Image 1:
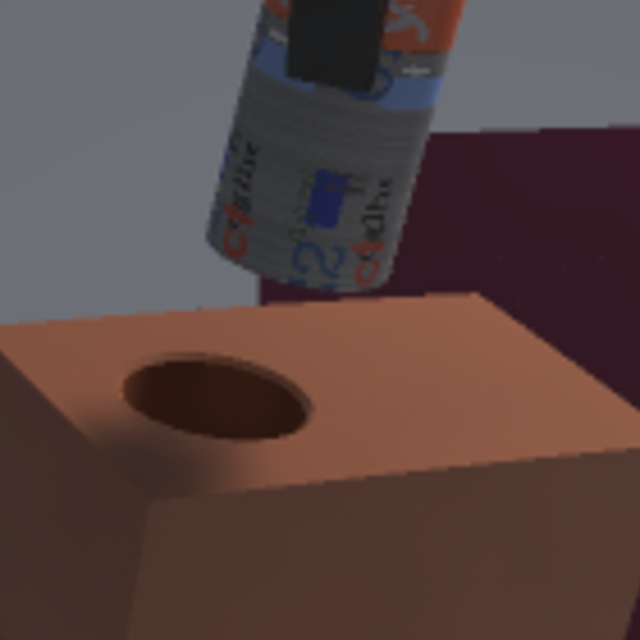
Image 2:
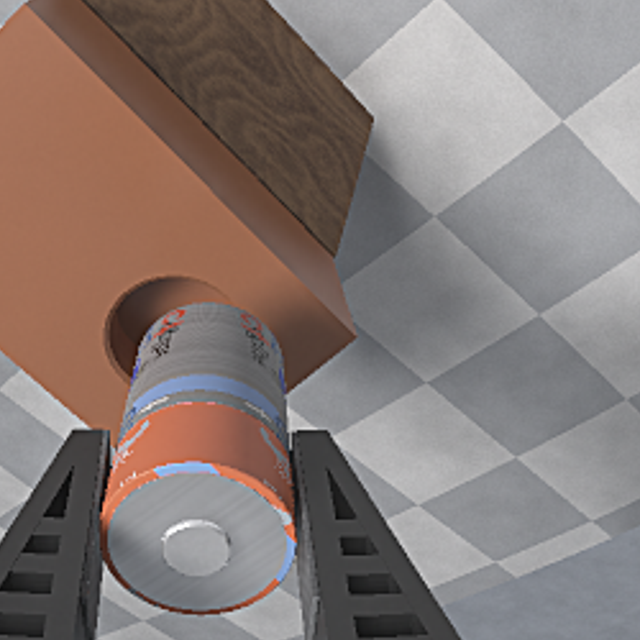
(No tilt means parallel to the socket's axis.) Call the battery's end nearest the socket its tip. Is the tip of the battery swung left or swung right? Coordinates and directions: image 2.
It's swung right.

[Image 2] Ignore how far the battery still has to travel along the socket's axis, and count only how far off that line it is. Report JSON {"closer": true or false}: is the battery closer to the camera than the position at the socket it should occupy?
{"closer": true}

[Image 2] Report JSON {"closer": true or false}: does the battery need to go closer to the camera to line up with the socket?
{"closer": false}

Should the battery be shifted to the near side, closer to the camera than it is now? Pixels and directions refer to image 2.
No

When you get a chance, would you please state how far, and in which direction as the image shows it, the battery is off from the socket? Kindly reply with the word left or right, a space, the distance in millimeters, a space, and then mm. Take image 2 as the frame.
right 6.9 mm

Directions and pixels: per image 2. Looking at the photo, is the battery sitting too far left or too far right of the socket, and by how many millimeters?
Too far right, 6.9 mm

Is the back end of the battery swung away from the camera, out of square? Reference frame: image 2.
No
